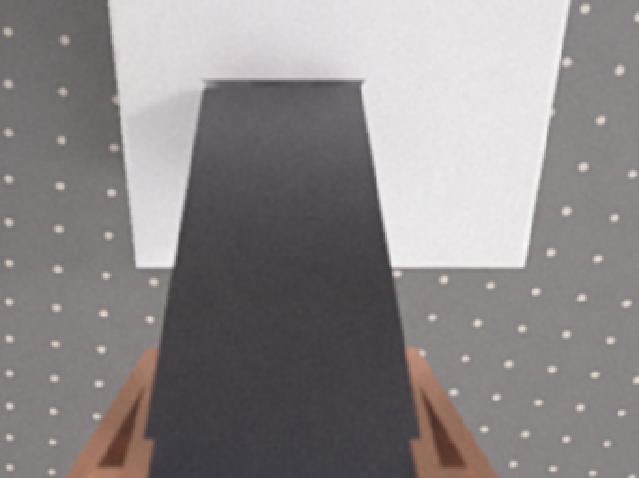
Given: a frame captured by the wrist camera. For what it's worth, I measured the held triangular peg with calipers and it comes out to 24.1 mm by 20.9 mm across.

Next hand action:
It's lined up and straight, so guide it straight in.
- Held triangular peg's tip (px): (282, 129)
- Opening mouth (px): (283, 123)
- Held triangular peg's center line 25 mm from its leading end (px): (282, 210)
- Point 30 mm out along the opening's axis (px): (283, 221)
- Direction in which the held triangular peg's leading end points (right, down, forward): [0.00, -0.57, 0.82]
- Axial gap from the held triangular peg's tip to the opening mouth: 2.0 mm
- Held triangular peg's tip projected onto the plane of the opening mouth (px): (282, 123)
